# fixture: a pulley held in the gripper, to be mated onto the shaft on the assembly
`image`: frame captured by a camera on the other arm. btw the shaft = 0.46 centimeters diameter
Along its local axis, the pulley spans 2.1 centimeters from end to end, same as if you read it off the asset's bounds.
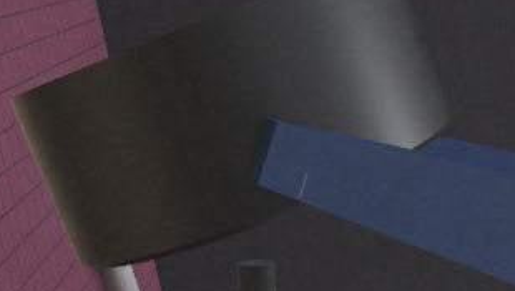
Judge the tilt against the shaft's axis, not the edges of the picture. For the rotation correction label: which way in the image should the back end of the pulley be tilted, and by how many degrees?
Right, 20°
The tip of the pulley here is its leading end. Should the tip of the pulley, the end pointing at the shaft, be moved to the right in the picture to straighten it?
No
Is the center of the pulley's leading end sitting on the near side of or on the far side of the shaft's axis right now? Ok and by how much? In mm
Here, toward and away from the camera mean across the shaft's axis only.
0 mm
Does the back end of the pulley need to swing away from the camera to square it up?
Yes
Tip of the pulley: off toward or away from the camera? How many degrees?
Away, 2°
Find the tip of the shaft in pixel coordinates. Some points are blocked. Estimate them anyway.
(256, 262)
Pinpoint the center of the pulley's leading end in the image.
(264, 189)
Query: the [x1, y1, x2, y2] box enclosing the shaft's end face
[237, 259, 274, 266]
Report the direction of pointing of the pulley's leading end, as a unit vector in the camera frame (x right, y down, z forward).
[0.36, 0.91, 0.18]
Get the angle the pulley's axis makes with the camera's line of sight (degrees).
82
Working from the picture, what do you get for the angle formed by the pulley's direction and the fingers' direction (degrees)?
128
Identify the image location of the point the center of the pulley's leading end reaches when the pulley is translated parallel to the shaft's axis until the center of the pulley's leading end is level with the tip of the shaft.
(265, 262)
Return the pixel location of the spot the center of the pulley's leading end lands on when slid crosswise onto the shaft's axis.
(255, 190)
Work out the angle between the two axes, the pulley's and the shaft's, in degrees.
20
